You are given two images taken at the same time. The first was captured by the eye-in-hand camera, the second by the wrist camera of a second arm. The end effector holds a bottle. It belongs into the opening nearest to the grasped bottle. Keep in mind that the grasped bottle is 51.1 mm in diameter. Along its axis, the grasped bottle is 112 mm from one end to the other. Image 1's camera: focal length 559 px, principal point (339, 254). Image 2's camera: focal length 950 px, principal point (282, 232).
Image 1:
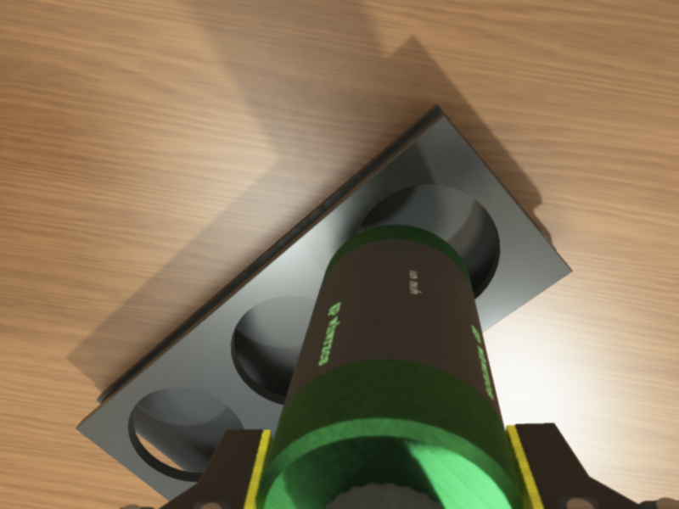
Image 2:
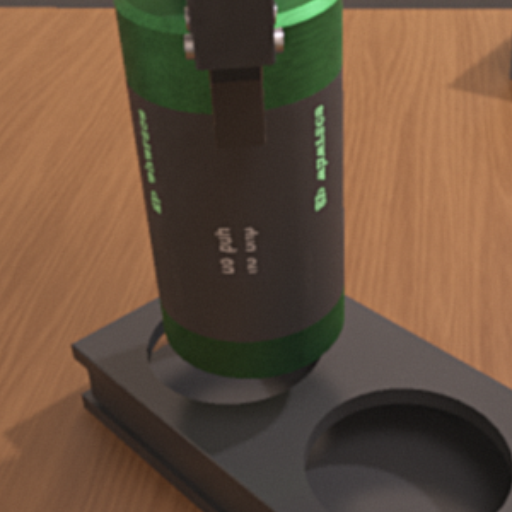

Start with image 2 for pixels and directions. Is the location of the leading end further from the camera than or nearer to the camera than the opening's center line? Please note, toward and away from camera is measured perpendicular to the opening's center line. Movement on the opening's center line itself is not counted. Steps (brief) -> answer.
Image 2: leading end at (254, 320), opening at (235, 342)
Image 1: leading end at (395, 290), opening at (426, 254)
Let g be the gap along the axis, d the offset away from image 2's camera, and s the offset to the right in image 2
s ≈ 6.0 mm
In image 2 it looks 5.5 mm out along the axis: 0.78 g + 0.63 d - 0.01 s = 5.5
In image 1 it looks -12.7 mm across the axis (right is positive): 0.99 d - 0.16 s = -12.7
Solving: g = 16.7 mm, d = -11.9 mm
So: Nearer
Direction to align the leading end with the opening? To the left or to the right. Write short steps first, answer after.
Leading end at (254, 320), opening at (235, 342)
Gap along the axis ≈ 16.9 mm
Pushed straight in, it lands at (258, 366)
Its miss has a component of 20.3 px to the right
Scale that way ≈ 3.36 px/mm
Offset = 20.3 / 3.36 = 6.0 mm
So: Left
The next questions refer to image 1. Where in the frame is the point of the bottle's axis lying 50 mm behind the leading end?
(392, 376)
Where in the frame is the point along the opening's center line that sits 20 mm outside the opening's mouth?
(430, 278)
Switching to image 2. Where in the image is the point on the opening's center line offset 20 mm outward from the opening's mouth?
(230, 288)
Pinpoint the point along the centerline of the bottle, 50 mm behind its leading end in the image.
(242, 169)
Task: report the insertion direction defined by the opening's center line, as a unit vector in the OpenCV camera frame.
[0.05, 0.84, 0.54]
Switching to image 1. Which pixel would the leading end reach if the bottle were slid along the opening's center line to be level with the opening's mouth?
(394, 270)
